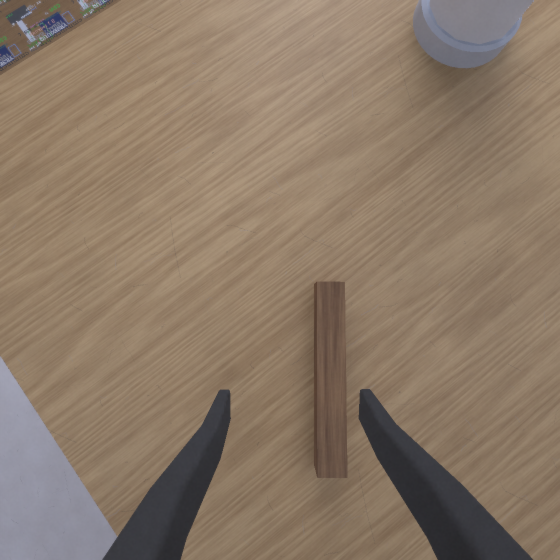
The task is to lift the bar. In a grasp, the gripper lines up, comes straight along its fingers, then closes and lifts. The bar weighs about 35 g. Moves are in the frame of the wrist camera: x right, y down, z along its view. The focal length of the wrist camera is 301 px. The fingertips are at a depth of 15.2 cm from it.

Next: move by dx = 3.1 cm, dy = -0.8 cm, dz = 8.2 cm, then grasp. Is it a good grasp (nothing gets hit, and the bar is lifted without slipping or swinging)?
Yes
